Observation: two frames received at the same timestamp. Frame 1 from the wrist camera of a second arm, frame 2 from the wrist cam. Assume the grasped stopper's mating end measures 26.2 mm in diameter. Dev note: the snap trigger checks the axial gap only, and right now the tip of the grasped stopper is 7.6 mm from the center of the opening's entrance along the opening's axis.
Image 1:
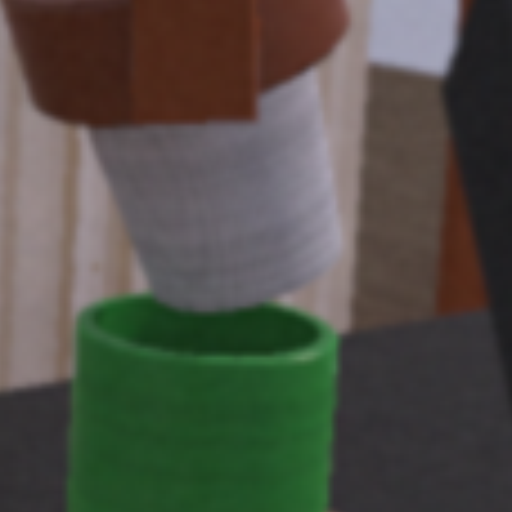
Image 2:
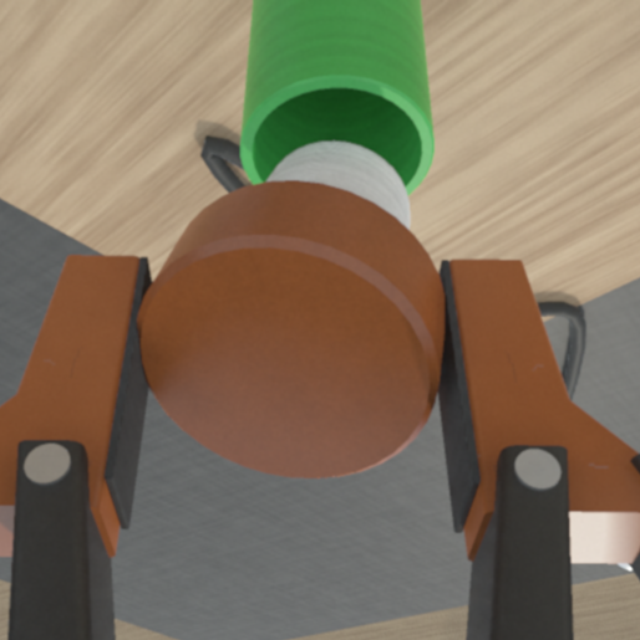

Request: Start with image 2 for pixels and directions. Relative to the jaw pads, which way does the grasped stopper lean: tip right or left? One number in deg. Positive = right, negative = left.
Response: 11
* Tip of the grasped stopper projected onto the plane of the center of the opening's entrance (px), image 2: (336, 174)
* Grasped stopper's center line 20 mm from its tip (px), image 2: (312, 279)
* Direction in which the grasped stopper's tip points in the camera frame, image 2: [0.20, -0.59, 0.78]
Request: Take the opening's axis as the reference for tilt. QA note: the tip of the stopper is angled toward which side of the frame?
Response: Right
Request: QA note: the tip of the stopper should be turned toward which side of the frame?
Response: Left
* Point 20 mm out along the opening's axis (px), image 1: (214, 158)
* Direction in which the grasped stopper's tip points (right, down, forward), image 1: [0.30, 0.91, 0.30]
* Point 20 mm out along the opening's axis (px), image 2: (337, 253)
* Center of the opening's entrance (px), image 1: (205, 324)
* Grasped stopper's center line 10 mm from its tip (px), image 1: (223, 187)
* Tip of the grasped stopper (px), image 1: (244, 263)
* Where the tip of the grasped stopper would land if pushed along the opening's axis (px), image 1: (241, 326)
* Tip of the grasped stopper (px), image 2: (336, 209)
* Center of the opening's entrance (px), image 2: (336, 155)
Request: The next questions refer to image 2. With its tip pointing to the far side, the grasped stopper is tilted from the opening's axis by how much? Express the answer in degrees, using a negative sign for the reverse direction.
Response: 18
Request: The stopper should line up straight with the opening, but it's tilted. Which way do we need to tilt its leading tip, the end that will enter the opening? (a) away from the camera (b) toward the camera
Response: b
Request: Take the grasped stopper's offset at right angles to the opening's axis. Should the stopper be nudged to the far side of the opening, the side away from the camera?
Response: No
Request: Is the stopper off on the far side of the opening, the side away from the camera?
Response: Yes
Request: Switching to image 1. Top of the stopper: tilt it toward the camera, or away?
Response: Away
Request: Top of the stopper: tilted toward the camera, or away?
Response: Toward
